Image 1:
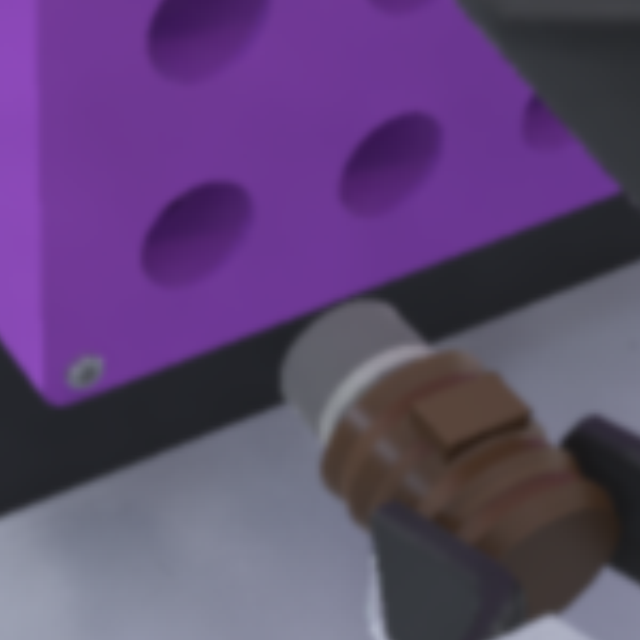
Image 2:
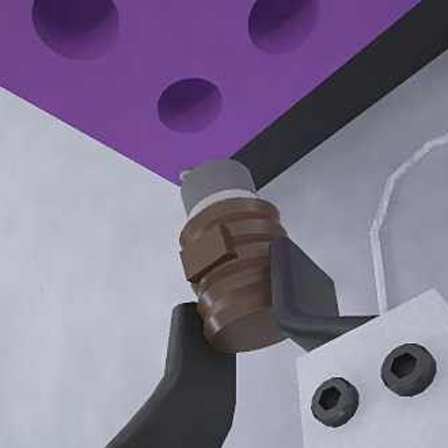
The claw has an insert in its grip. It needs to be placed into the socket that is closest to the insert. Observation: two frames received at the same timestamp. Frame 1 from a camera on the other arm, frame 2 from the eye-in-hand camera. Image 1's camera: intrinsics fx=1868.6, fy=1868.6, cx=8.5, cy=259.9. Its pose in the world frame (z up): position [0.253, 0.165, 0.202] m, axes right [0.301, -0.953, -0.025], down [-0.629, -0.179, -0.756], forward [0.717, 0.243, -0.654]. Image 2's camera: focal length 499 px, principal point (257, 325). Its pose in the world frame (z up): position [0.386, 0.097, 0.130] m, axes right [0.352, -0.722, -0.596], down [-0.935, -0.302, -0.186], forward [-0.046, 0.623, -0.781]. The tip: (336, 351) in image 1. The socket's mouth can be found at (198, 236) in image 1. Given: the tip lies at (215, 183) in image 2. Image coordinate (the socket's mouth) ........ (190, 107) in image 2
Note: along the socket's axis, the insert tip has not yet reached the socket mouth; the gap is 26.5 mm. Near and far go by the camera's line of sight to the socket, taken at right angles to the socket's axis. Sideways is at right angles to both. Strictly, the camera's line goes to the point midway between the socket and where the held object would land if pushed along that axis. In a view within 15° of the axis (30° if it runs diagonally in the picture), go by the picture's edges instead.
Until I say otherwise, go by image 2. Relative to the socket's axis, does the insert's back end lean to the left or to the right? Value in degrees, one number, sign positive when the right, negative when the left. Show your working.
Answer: Tip at (215, 183)
30 mm back along its center line: (254, 305)
If it were straight, that would be at (250, 304)
The difference has a component of 3.5 px to the right
At about 5.22 px/mm, that's 3.5 / 5.22 = 0.7 mm
Its back end leans asin(0.7 / 30) = 1° that way, so its tip points to the left
Final answer: 1
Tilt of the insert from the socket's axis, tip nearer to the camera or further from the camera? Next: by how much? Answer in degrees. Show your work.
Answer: Tip at (215, 183)
30 mm back along its center line: (254, 305)
If it were straight, that would be at (250, 304)
The difference has a component of 2.5 px further from the camera
At about 2.32 px/mm, that's 2.5 / 2.32 = 1.1 mm
Its back end leans asin(1.1 / 30) = 2° that way, so its tip points nearer to the camera
Final answer: nearer, 2°
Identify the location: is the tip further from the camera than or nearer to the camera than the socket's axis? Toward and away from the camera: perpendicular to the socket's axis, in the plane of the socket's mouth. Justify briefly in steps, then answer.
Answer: Image 2: tip at (215, 183), socket at (190, 107)
Image 1: tip at (336, 351), socket at (198, 236)
Let g be the gap along the axis, d the offset away from image 2's camera, and s the offset to the right in image 2
s ≈ 0.6 mm
In image 2 it looks 15.7 mm out along the axis: 0.66 g + 0.75 d = 15.7
In image 1 it looks 2.6 mm across the axis (right is positive): -0.91 d + 0.42 s = 2.6
Solving: g = 26.7 mm, d = -2.6 mm
Final answer: nearer
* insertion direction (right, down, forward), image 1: [-0.45, -0.57, 0.68]
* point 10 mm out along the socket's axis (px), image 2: (199, 137)
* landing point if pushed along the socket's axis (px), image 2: (190, 98)
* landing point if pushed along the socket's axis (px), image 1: (211, 219)
